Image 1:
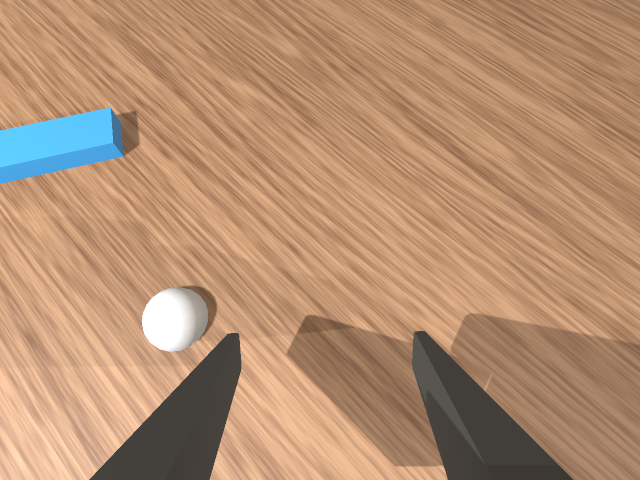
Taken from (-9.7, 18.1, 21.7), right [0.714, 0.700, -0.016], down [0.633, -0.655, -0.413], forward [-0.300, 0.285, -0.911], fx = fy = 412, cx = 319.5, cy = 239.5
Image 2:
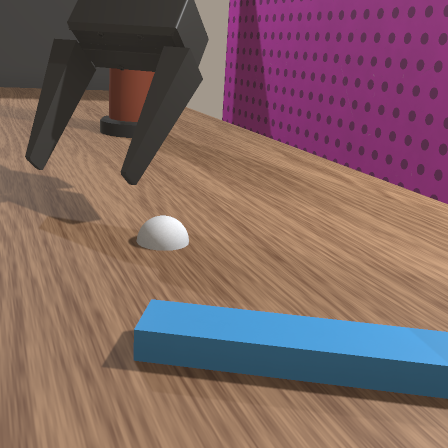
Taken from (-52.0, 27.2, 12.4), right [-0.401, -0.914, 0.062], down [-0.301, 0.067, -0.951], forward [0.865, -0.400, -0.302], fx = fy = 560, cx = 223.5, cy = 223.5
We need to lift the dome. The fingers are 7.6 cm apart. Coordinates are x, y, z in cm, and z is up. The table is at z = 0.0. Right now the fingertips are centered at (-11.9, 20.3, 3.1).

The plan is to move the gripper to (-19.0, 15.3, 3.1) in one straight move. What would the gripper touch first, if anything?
Nothing

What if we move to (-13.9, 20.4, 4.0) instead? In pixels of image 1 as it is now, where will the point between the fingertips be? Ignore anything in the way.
(295, 312)

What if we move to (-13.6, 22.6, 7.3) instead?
(335, 254)

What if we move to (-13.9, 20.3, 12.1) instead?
(269, 234)
